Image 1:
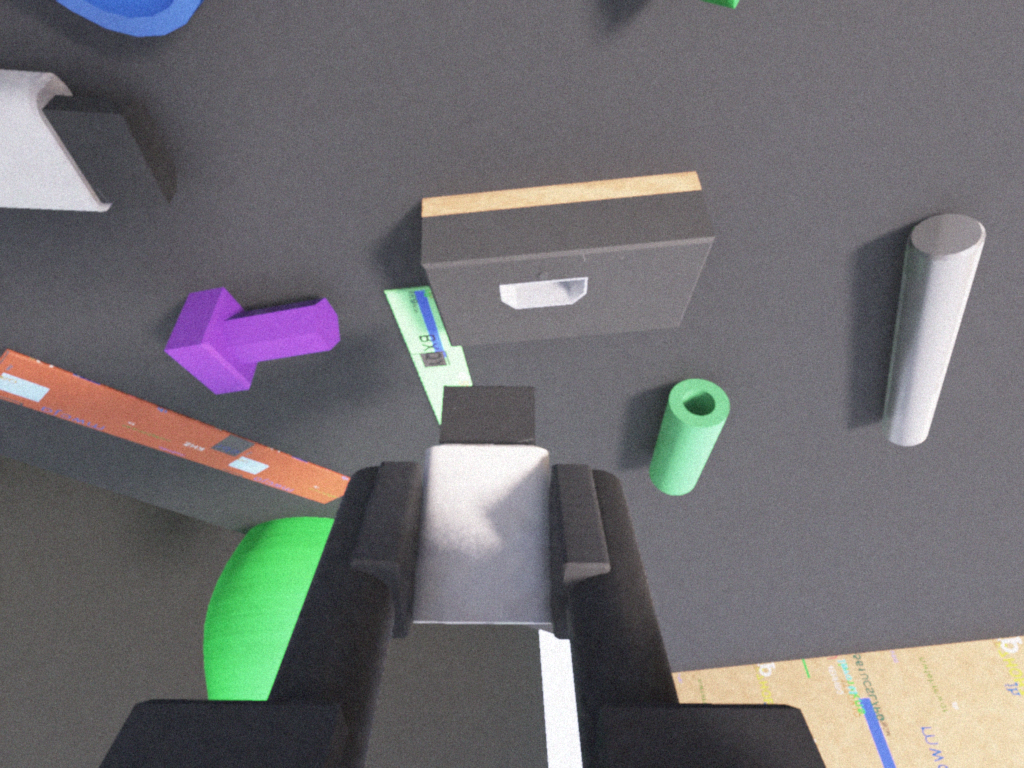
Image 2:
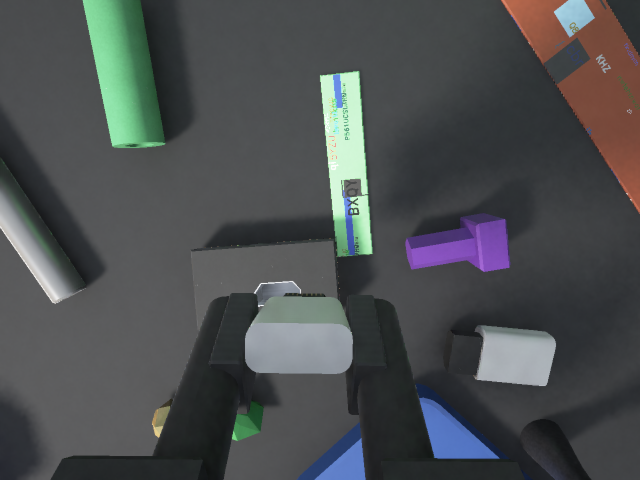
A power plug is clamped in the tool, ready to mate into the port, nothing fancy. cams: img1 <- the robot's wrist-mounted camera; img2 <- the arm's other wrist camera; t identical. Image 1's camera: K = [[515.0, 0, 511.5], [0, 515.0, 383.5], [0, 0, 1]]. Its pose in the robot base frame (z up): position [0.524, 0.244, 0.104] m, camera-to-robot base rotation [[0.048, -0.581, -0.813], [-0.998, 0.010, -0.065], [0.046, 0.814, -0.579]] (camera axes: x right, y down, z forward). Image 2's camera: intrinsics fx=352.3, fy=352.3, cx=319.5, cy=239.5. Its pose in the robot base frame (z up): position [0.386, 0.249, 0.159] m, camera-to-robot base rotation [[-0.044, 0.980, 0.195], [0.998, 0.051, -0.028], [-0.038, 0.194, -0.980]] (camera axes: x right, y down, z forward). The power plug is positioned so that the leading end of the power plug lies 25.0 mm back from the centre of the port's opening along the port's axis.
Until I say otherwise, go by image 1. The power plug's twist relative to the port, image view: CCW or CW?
CW
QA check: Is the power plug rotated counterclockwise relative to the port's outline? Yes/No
No
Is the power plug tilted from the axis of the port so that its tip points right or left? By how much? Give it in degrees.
Right, 4°
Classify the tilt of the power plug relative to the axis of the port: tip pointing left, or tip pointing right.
Right
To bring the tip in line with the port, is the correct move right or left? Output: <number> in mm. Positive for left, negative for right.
-13.8
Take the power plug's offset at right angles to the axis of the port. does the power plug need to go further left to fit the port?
no
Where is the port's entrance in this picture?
(543, 294)
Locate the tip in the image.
(489, 394)
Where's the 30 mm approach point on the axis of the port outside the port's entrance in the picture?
(555, 411)
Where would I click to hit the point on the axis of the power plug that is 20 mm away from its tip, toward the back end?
(486, 486)
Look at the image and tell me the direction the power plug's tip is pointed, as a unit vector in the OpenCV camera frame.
[0.01, -0.90, 0.44]
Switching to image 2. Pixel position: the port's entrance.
(277, 293)
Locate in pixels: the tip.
(304, 305)
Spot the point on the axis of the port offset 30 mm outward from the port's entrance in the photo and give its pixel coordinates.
(262, 310)
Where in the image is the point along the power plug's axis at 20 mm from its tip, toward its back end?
(302, 320)
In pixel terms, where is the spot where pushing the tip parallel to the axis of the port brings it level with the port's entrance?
(310, 292)
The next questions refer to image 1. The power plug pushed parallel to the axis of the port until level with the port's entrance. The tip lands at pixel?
(485, 298)
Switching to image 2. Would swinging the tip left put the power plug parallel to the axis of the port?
No
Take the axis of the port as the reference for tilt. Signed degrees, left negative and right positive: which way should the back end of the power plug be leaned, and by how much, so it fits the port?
-4°
